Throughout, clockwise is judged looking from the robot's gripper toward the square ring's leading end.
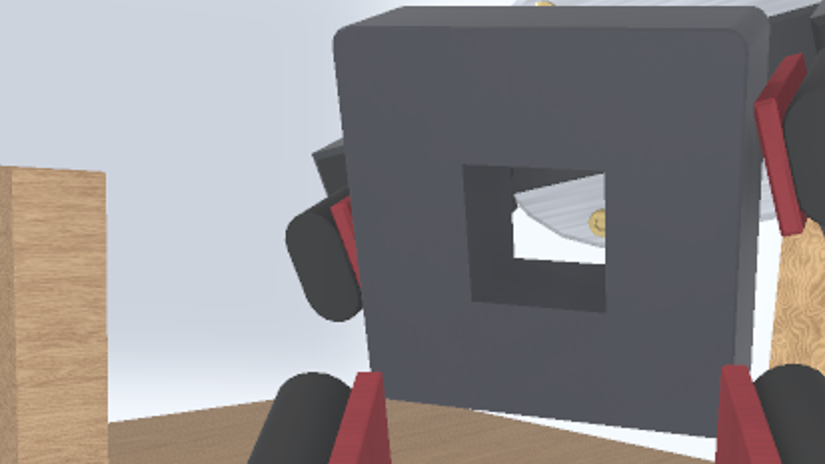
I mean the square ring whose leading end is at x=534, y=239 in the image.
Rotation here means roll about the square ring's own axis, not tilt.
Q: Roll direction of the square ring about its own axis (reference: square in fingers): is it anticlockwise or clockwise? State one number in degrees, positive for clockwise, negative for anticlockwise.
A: -15
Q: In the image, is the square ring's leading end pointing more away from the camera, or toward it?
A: toward
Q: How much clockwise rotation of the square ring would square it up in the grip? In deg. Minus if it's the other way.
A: 15
